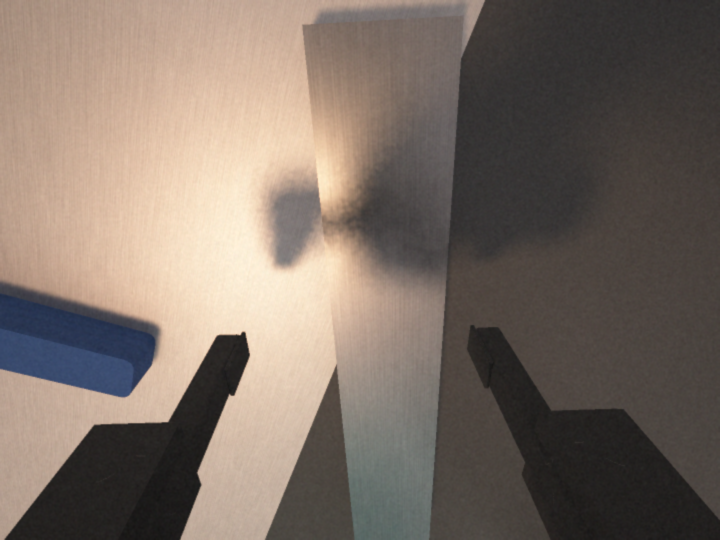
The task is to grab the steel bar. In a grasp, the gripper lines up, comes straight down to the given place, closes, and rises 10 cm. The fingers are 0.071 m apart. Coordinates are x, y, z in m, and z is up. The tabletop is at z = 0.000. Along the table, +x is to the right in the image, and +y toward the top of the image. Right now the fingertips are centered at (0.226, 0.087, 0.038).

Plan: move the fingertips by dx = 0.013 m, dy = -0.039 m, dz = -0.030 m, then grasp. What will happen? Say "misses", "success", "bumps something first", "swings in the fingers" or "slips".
success
